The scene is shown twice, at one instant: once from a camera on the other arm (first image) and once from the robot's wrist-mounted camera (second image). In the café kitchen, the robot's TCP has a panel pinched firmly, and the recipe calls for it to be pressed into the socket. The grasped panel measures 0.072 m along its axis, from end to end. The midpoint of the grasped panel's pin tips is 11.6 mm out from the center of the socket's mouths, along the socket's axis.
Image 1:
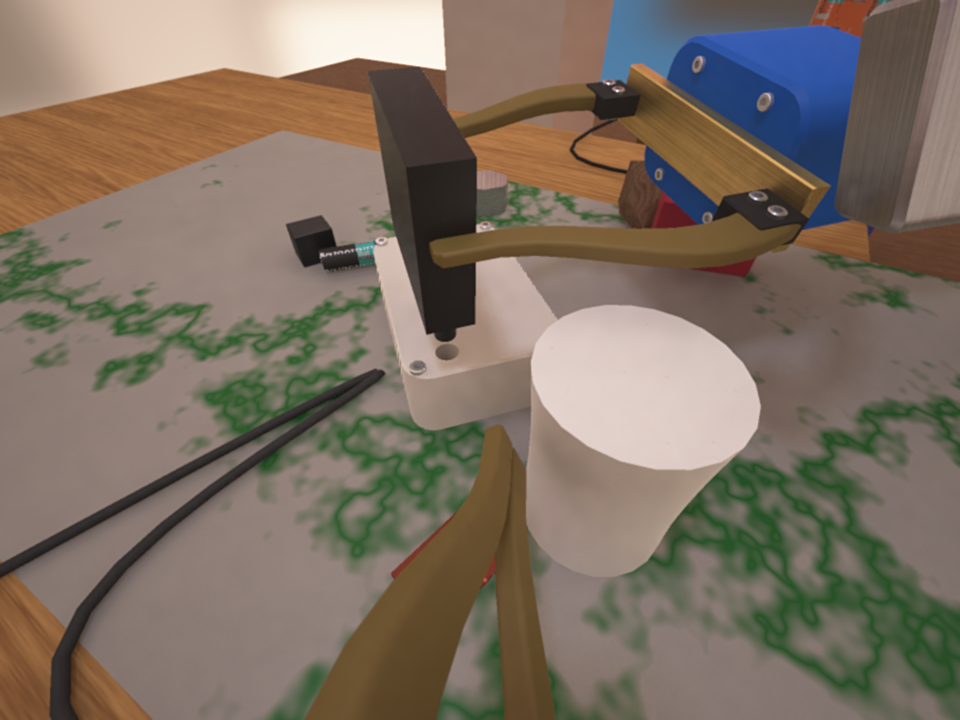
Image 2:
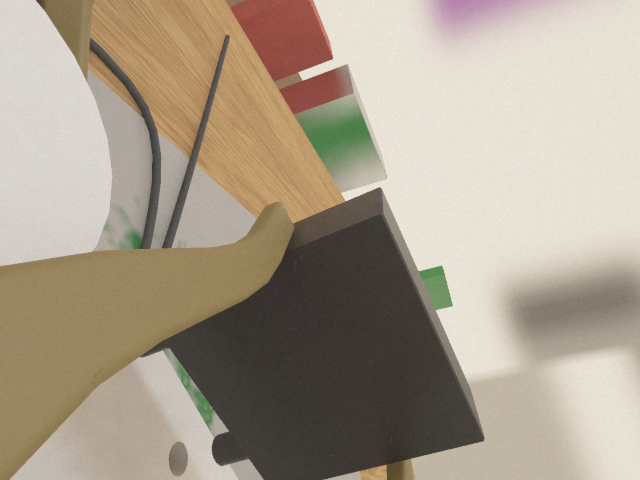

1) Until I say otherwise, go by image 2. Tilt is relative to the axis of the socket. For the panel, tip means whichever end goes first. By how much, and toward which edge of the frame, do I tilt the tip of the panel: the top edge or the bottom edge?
5° toward the top edge
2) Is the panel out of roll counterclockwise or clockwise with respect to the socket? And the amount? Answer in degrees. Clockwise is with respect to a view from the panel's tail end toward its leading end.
0 degrees
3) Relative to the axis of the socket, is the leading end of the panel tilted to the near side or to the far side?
far side
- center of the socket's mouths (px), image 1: (435, 319)
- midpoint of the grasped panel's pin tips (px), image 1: (432, 298)
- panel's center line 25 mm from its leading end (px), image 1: (428, 248)
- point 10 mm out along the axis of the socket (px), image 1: (433, 301)
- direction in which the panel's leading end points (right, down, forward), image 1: [-0.02, 0.63, 0.78]
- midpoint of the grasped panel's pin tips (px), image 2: (181, 399)
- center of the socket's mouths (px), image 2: (145, 407)
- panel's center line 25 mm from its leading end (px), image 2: (259, 373)
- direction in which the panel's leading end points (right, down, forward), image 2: [-0.89, 0.36, 0.27]
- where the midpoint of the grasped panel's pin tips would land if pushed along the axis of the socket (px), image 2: (145, 406)
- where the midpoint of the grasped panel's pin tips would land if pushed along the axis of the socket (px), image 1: (435, 320)
